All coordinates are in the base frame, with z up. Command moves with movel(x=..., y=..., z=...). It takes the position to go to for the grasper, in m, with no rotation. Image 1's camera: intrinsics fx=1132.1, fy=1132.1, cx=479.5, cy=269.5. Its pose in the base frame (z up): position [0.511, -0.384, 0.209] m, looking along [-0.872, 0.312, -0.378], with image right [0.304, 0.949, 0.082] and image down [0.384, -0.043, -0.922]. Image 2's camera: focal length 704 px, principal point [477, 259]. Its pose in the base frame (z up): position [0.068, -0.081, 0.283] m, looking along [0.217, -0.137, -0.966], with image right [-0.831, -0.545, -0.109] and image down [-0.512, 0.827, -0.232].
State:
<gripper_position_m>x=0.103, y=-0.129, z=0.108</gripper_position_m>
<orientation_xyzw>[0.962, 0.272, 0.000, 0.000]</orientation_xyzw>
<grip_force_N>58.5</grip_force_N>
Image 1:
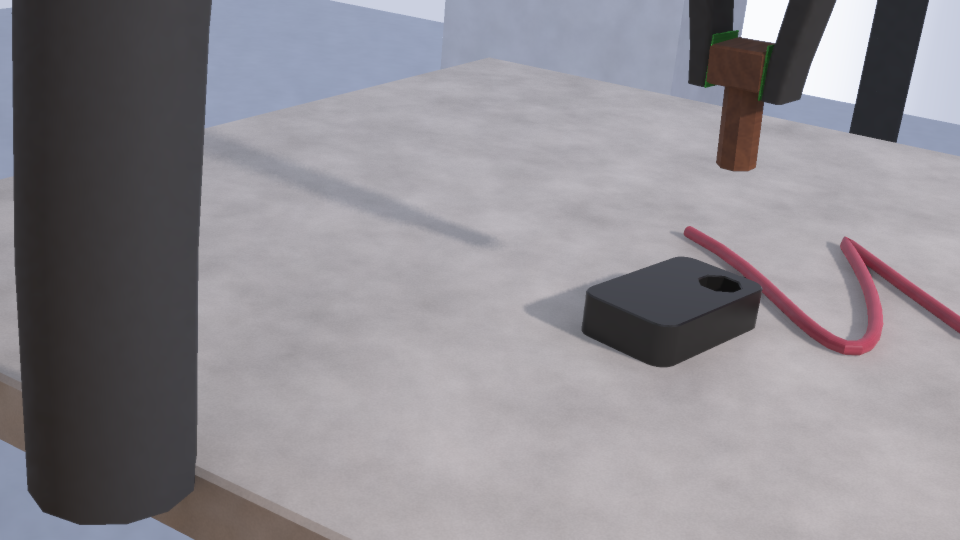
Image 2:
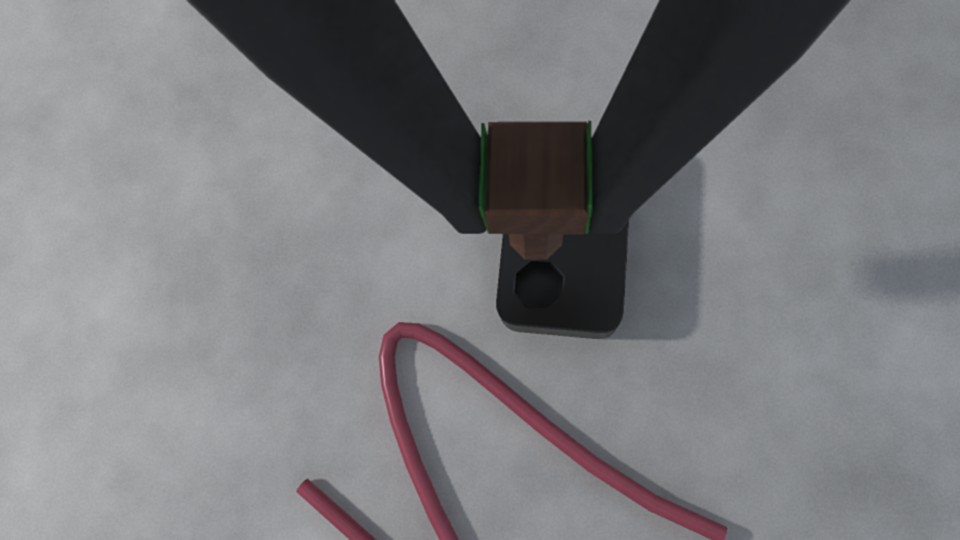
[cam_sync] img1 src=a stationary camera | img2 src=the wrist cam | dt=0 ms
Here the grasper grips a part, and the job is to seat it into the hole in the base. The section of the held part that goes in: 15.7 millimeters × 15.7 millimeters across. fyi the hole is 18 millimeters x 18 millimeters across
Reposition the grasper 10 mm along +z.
movel(x=0.103, y=-0.129, z=0.118)
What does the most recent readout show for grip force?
58.5 N
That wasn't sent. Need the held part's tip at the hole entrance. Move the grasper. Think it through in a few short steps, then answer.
Now at x=0.103, y=-0.129, z=0.108
Move by x=-0.002, y=0.004, z=-0.056
x: 0.103 - 0.002 = 0.101
y: -0.129 + 0.004 = -0.125
z: 0.108 - 0.056 = 0.052
So: movel(x=0.101, y=-0.125, z=0.052)
